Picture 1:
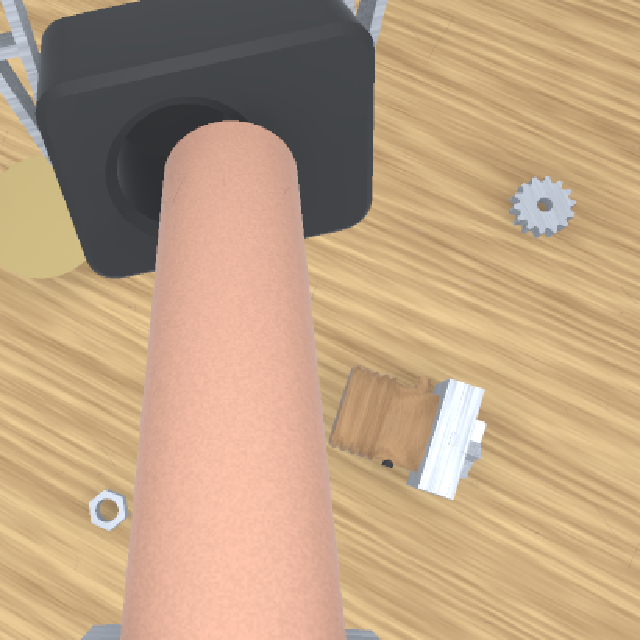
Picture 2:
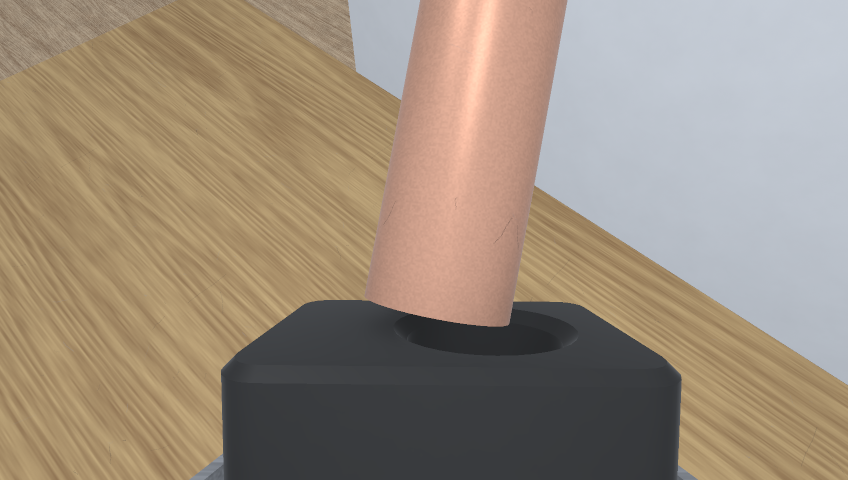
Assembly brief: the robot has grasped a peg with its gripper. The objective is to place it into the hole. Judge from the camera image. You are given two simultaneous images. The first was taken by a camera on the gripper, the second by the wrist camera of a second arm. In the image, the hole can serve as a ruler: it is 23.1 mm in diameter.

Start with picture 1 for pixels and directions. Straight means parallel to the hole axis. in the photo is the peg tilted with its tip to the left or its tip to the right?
right
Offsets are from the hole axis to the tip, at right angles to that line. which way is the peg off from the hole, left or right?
right
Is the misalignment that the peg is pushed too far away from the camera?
Yes
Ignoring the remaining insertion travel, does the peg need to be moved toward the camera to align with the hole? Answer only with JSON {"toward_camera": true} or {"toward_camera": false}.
{"toward_camera": true}
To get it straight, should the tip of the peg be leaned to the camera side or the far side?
Lean it 4° to the far side.
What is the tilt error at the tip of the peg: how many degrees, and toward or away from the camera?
4° toward the camera
